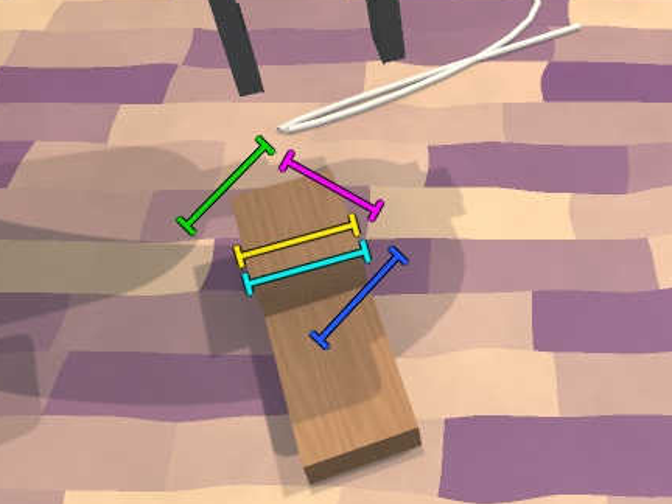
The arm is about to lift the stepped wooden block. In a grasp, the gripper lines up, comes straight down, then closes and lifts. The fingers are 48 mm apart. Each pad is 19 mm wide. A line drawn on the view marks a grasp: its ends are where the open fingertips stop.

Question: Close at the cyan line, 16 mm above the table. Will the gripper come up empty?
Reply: No.
